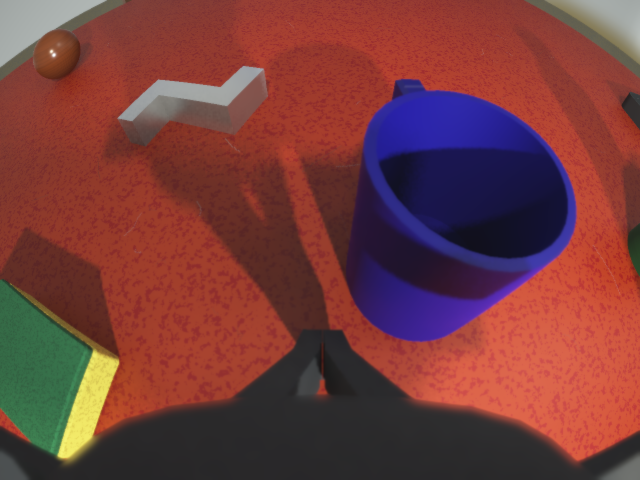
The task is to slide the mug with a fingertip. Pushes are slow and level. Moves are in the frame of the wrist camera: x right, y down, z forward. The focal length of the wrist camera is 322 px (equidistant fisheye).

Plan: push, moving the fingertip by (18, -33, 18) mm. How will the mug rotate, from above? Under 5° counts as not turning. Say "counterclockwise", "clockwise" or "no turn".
clockwise
